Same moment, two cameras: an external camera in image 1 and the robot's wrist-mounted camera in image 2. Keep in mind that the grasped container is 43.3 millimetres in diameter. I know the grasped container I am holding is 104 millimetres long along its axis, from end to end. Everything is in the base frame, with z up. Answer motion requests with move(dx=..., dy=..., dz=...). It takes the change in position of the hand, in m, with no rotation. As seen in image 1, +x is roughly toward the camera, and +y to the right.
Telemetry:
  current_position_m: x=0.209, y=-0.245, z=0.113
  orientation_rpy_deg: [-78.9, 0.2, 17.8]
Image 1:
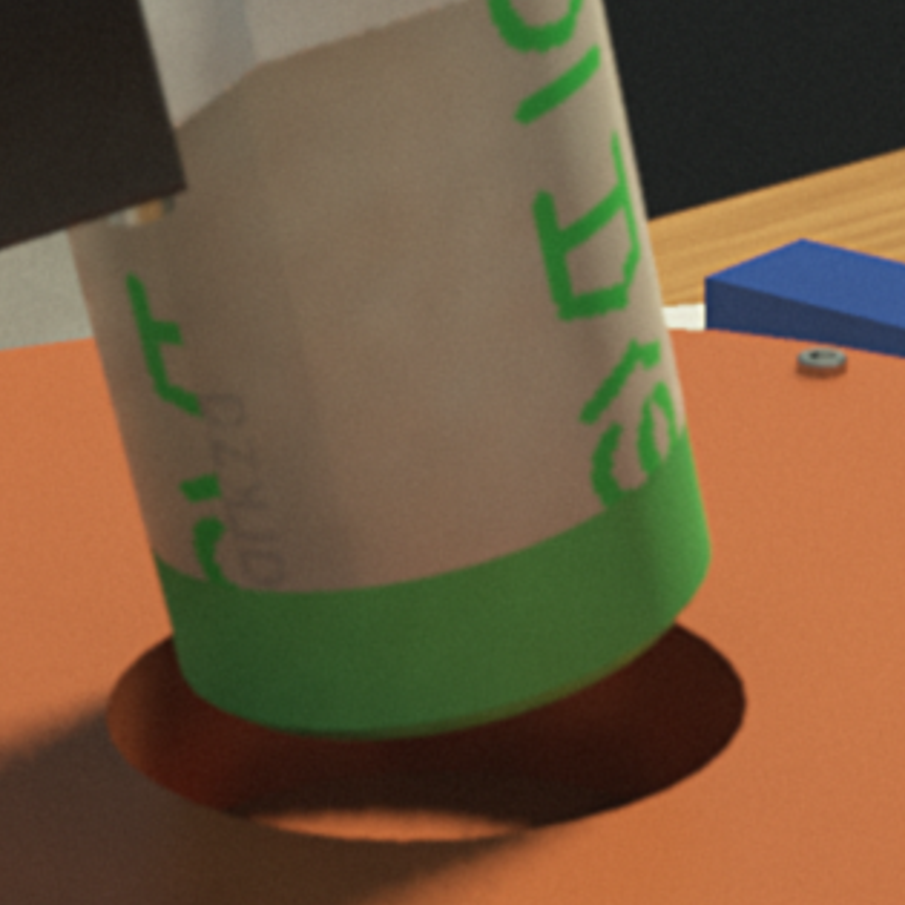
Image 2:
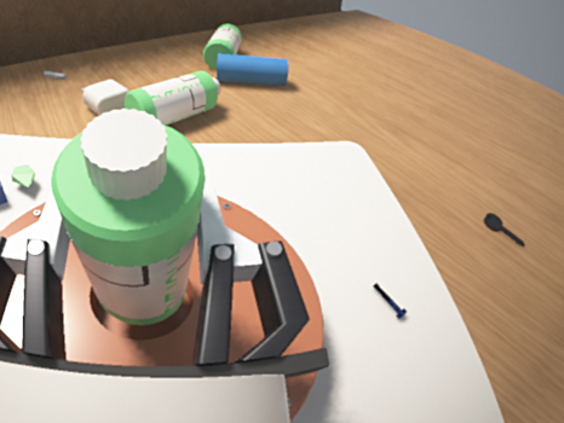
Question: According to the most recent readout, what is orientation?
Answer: [-78.9, 0.2, 17.8]
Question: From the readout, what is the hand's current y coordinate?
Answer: -0.245 m
